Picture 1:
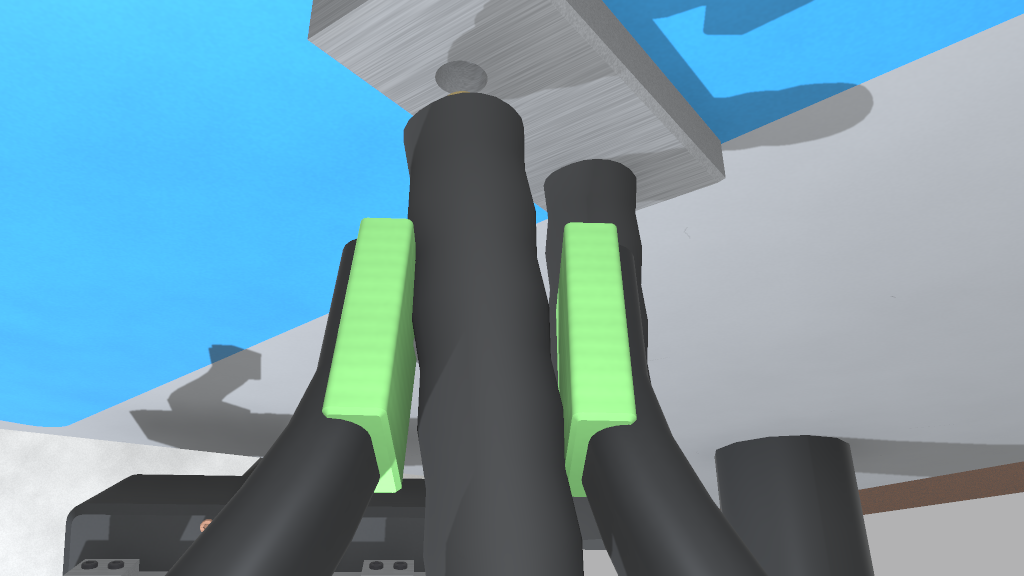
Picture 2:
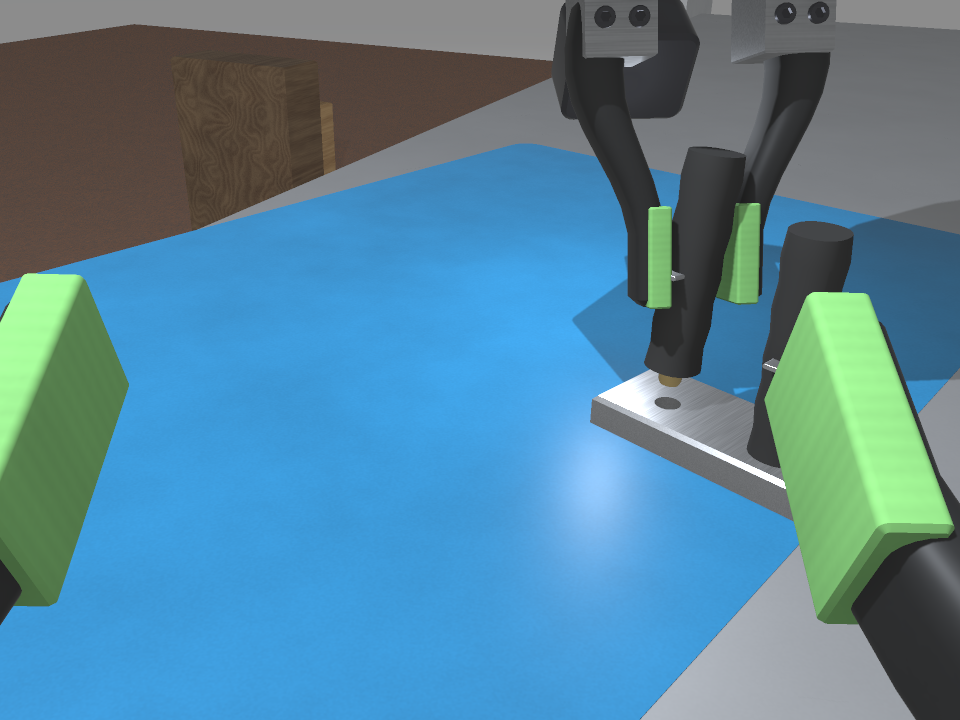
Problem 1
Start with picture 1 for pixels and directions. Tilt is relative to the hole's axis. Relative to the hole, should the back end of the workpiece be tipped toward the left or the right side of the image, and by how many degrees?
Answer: Toward the left side, 5.5 degrees
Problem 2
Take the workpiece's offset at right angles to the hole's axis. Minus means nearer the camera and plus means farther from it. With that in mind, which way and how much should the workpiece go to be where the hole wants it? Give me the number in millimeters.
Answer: +1.4 mm
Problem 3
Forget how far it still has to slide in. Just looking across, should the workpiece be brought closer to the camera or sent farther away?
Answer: farther away
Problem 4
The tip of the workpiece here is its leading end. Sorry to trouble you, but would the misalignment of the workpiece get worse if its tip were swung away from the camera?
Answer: Yes
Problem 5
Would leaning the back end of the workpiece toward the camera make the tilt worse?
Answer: Yes
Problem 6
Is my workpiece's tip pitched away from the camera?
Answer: Yes.
